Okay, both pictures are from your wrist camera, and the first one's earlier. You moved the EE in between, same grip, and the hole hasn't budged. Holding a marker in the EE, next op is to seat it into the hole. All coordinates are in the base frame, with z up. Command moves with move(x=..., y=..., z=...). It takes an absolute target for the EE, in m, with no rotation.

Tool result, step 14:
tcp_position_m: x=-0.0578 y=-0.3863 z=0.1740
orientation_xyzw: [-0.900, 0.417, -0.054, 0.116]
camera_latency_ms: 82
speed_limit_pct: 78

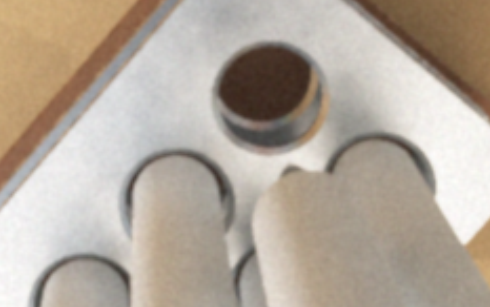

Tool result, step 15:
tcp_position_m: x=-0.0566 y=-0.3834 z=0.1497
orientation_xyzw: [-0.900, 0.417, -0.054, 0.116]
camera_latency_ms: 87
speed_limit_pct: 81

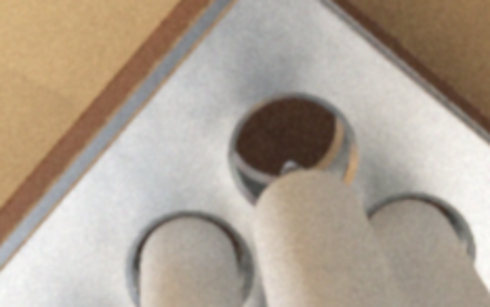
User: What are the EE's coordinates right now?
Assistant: x=-0.0566 y=-0.3834 z=0.1497
